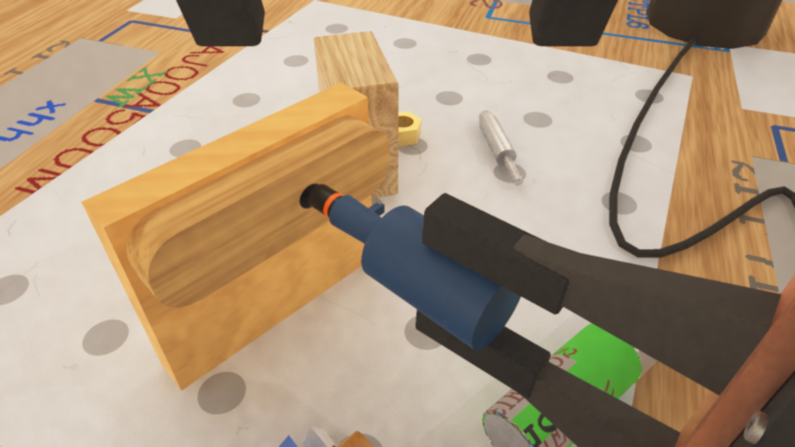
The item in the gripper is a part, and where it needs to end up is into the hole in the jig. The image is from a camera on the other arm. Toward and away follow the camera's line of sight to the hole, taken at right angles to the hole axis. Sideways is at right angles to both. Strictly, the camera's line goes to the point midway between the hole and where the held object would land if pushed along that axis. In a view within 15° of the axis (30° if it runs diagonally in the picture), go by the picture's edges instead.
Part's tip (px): (318, 195)
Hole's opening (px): (311, 196)
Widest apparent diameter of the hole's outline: 26 px
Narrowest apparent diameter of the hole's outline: 17 px
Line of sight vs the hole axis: 50 degrees
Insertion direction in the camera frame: [-0.70, -0.49, 0.52]
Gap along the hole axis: 4 mm
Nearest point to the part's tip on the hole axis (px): (319, 202)
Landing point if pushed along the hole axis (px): (309, 189)

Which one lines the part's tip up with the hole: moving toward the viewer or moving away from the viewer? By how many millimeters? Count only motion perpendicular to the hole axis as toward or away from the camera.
2 mm away

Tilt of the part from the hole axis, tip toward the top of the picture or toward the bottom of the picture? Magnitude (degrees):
3 degrees down

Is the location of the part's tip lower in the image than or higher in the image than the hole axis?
Higher

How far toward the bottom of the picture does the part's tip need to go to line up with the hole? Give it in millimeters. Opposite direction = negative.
1
